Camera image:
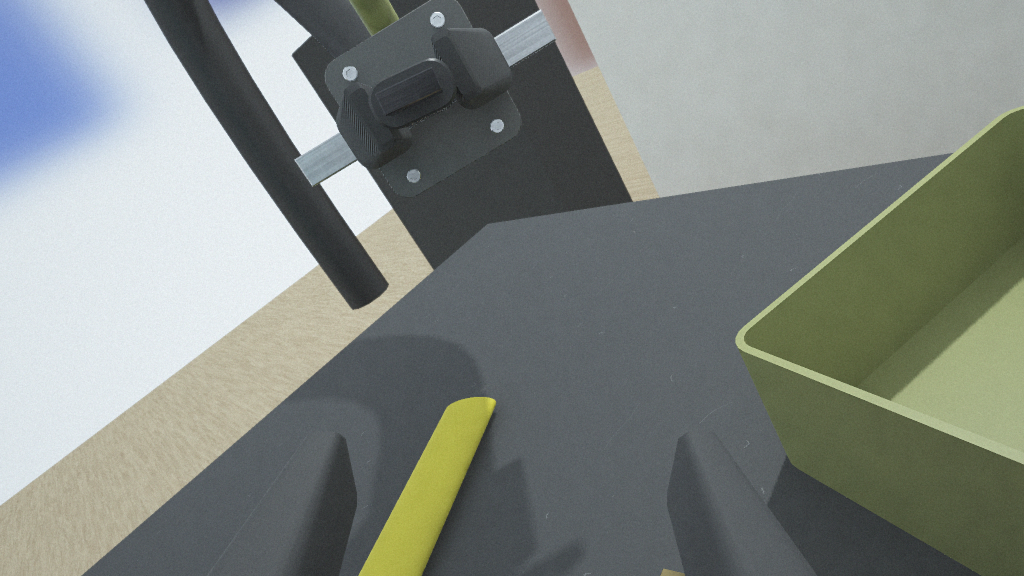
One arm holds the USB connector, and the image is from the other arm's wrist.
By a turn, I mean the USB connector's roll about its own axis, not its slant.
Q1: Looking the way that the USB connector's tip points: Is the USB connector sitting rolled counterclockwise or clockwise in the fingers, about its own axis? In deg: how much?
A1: 5.7° counterclockwise
